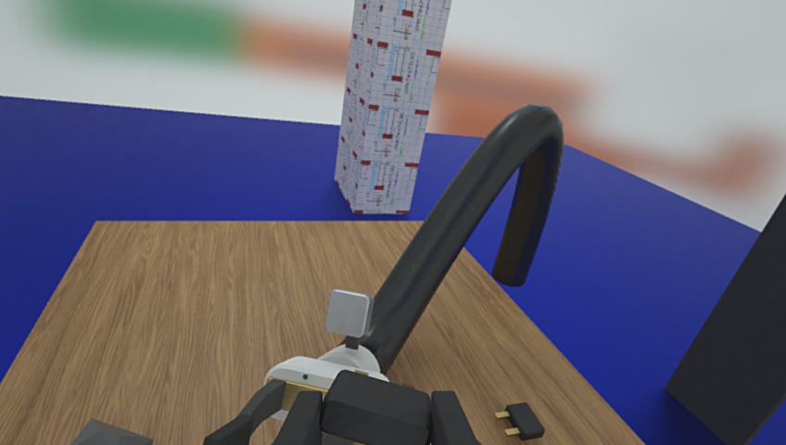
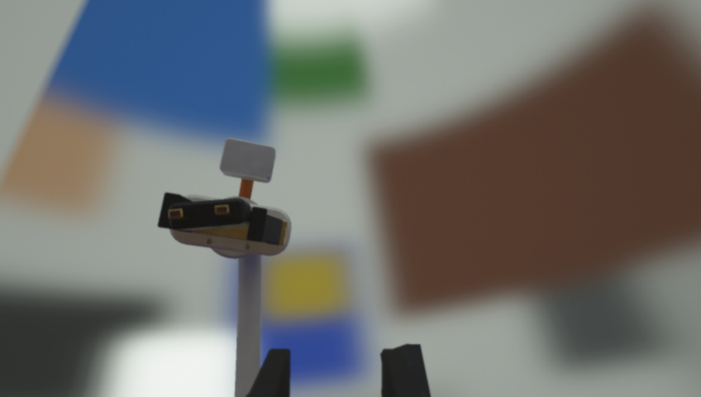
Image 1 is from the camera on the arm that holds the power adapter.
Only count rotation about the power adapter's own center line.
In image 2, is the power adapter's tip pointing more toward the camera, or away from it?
Toward
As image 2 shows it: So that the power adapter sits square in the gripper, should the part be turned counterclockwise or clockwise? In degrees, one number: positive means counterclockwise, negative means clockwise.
-14
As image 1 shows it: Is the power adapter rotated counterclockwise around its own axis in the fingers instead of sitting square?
No
